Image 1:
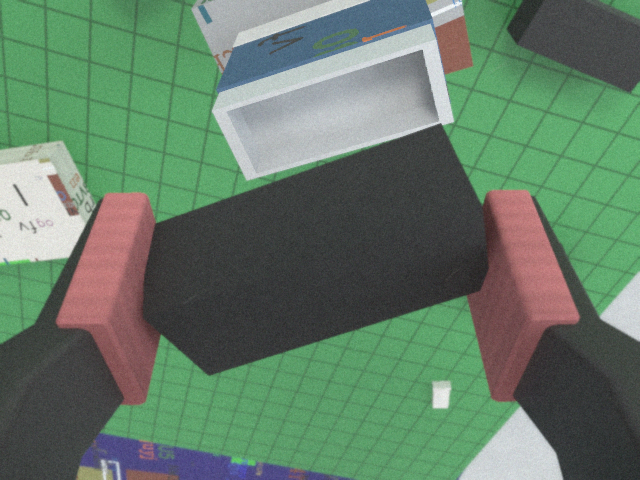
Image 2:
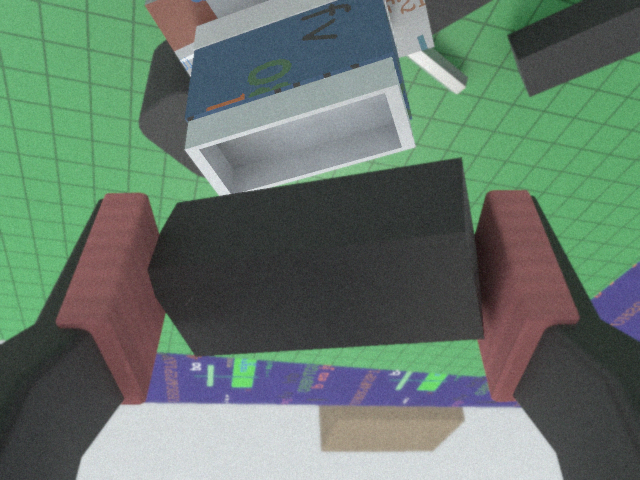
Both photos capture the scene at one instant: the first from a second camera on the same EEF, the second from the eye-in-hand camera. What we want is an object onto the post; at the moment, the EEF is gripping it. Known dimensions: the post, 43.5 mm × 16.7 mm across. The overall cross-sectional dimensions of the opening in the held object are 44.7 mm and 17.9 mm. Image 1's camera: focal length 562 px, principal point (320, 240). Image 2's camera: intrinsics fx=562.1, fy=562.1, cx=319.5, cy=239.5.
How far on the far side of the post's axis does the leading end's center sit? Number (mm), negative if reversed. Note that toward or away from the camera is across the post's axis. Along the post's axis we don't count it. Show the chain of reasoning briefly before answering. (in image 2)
Image 2: leading end at (326, 229), post at (301, 148)
Image 1: leading end at (308, 216), post at (332, 116)
Let g be the gap along the axis, d the offset away from image 2's camera, and s the offset to the right in image 2
s ≈ 3.6 mm
In image 2 it looks 13.6 mm out along the axis: 0.69 g + 0.72 d - 0.02 s = 13.6
In image 1 it looks 16.0 mm out along the axis: 0.45 g - 0.89 d + 0.04 s = 16.0
Solving: g = 25.1 mm, d = -5.1 mm
Answer: -5.1
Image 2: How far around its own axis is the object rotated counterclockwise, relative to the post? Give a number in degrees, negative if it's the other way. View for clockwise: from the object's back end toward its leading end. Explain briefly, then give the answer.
Across its leading end, its midline runs from (202, 245) to (470, 211)
Matched to the post, that would run from (203, 248) to (470, 208)
So it's rolled about 1° clockwise
Answer: -1
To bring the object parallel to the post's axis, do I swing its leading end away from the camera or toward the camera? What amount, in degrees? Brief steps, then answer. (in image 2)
If it were straight, the object would be seen about 52° from end-on
It's seen about 41° from end-on
Its back end leans 52 - 41 = 11° toward the camera, so its leading end points away from the camera
Answer: Toward, 11°
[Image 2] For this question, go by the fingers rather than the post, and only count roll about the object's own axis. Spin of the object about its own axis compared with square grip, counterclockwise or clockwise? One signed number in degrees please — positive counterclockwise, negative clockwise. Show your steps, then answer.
Across its leading end, its midline runs from (202, 245) to (470, 211)
Square in the fingers, that would run from (191, 215) to (469, 244)
So it's rolled about 17° counterclockwise
Answer: 17
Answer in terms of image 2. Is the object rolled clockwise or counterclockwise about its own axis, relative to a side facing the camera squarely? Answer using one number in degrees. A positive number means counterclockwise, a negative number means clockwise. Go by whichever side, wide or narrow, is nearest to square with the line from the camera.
27
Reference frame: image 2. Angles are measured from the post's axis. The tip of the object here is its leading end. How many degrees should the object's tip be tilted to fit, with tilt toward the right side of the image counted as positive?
-12°
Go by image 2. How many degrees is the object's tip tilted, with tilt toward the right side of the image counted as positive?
12°
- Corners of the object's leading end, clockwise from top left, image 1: (145, 225), (440, 121), (454, 207), (203, 291)
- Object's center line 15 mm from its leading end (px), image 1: (325, 291)
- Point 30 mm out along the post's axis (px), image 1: (329, 207)
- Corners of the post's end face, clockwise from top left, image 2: (184, 149), (397, 84), (415, 147), (222, 200)
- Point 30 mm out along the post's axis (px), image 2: (307, 271)
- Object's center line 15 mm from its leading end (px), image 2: (310, 294)
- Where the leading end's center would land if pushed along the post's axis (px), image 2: (318, 127)
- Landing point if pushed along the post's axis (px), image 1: (314, 140)
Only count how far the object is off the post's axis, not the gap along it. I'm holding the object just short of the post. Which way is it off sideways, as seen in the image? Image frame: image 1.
Left.
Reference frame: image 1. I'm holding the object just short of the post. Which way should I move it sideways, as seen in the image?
Right.
